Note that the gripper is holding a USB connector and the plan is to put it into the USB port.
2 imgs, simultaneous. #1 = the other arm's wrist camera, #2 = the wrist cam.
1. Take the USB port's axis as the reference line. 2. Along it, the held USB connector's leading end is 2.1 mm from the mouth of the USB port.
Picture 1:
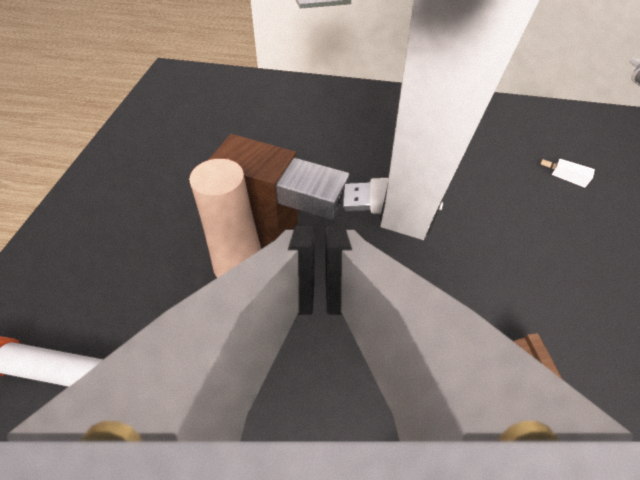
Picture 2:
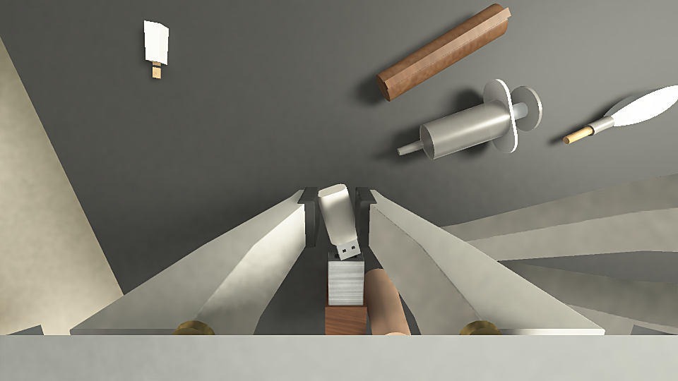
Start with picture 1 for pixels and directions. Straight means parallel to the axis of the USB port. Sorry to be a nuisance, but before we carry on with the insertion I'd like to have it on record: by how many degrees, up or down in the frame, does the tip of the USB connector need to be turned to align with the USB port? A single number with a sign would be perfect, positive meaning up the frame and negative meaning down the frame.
+19°

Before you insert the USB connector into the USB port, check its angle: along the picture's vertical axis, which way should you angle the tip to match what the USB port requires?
Up

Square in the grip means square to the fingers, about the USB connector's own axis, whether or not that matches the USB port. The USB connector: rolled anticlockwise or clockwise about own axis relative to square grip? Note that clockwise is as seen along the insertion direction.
anticlockwise

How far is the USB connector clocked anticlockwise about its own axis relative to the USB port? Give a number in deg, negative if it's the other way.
13

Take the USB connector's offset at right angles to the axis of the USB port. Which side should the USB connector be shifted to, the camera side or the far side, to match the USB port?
The far side, 3.3 mm.

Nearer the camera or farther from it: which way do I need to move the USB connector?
Farther from it.

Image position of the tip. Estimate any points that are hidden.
(344, 197)

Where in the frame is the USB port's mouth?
(341, 196)

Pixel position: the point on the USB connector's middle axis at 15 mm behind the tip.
(377, 195)

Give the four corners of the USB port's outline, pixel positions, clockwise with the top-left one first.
(346, 184), (345, 191), (336, 209), (337, 202)

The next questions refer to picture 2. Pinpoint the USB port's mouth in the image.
(345, 256)

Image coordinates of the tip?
(349, 254)

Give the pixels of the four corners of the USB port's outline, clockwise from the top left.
(335, 254), (356, 254), (356, 258), (335, 258)

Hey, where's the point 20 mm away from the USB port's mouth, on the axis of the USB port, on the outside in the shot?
(346, 223)

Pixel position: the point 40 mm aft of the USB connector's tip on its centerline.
(332, 193)

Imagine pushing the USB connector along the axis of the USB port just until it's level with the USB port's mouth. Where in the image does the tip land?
(349, 258)

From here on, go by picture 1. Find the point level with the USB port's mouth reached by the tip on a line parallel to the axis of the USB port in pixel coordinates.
(340, 196)

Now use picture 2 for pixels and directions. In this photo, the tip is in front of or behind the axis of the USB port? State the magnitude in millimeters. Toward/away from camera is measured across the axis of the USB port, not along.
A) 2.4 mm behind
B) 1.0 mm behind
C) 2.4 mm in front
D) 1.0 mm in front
C

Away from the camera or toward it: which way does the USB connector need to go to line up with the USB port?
away

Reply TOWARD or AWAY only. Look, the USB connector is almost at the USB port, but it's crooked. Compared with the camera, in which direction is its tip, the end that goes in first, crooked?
AWAY

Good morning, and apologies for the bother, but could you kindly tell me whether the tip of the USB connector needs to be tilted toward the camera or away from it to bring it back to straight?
Toward
